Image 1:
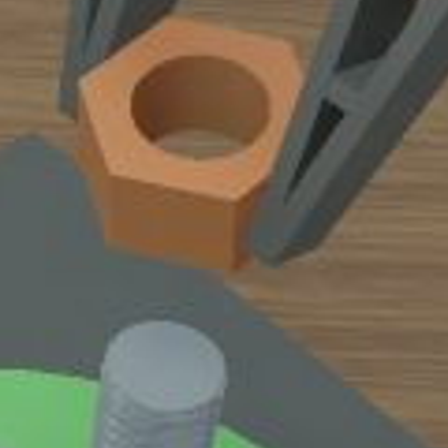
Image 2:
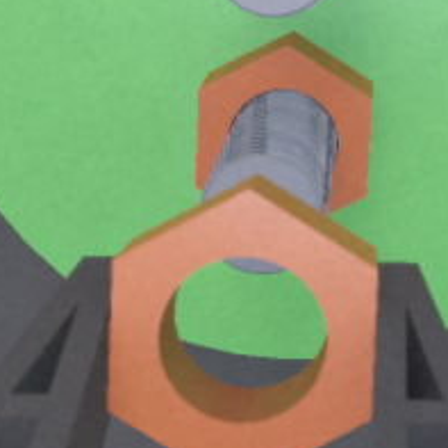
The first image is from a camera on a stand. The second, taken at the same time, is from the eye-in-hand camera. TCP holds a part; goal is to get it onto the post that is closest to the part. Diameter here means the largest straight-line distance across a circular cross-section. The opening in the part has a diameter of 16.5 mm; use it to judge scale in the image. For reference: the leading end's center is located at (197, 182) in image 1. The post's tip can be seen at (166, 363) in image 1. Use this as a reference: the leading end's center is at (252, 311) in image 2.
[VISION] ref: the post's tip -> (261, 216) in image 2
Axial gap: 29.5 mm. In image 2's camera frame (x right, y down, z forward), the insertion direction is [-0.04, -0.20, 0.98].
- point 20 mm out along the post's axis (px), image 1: (186, 252)
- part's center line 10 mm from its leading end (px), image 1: (199, 126)
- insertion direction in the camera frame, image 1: [-0.09, 0.72, 0.69]
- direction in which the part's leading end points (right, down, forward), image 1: [0.02, 0.66, 0.75]
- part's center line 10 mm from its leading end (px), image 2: (245, 332)
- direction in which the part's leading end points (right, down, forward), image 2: [-0.05, -0.07, 1.00]
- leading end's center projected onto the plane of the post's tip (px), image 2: (273, 231)
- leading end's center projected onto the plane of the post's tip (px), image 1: (167, 349)
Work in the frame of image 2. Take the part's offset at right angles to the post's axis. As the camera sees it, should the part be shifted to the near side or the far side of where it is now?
the near side
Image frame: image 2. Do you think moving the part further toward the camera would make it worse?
No
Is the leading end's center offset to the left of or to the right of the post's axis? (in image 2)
right
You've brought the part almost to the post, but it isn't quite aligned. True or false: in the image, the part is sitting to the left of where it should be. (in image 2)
False
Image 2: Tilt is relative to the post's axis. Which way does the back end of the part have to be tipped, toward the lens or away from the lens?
Away from the lens
